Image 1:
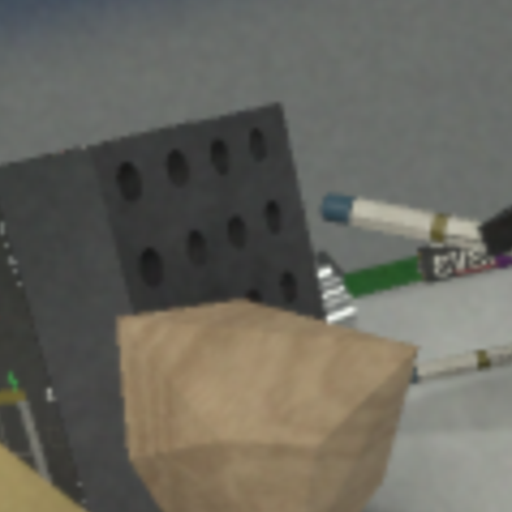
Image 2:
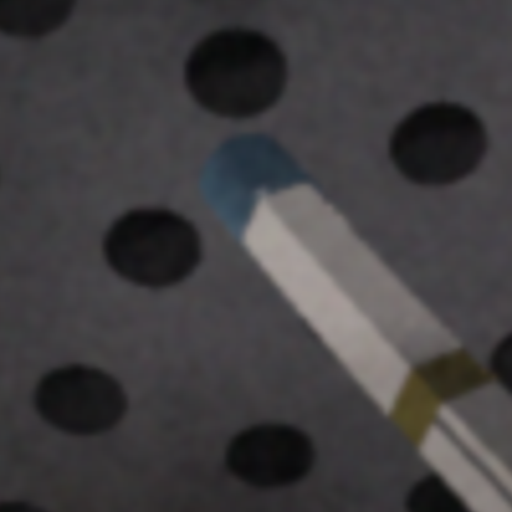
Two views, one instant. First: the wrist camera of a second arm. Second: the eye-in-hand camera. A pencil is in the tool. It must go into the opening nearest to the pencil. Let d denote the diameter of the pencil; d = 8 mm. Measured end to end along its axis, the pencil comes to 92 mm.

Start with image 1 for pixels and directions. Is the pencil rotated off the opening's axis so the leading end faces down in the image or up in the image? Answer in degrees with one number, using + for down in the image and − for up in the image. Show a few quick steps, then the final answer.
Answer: Leading end at [324, 206]
30 mm back along its center line: [426, 225]
If it were straight, that would be at [423, 189]
The difference has a component of 36.8 px down in the image
At about 3.71 px/mm, that's 36.8 / 3.71 = 9.9 mm
Its rear end leans asin(9.9 / 30) = 19° that way, so its leading end points up in the image
Answer: -19
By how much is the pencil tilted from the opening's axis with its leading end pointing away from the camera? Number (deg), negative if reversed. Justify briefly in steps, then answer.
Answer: If it were straight, the pencil would be seen about 63° from end-on
It's seen about 72° from end-on
Its rear end leans 72 - 63 = 9° farther from the camera, so its leading end points closer to the camera
Answer: -9
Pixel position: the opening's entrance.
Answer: [273, 217]
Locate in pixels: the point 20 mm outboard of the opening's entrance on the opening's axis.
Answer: [334, 207]
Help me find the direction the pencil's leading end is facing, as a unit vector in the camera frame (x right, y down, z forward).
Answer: [-0.91, -0.24, 0.33]
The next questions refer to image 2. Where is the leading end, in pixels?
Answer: [239, 167]
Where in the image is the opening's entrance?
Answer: [236, 73]
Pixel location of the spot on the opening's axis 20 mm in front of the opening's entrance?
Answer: [252, 182]
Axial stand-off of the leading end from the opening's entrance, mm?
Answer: 17.2 mm
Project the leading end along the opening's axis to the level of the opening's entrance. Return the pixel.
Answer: [227, 74]
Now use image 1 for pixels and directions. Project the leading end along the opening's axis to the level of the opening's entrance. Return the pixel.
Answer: [272, 215]
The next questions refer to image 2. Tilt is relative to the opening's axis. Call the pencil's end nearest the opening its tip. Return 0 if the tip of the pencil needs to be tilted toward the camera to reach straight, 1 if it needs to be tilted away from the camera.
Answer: 1
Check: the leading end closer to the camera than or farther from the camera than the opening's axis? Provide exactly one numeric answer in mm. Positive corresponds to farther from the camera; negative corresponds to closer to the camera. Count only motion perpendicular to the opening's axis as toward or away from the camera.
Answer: 0.0
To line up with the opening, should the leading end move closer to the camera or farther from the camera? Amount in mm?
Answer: 0.0 mm
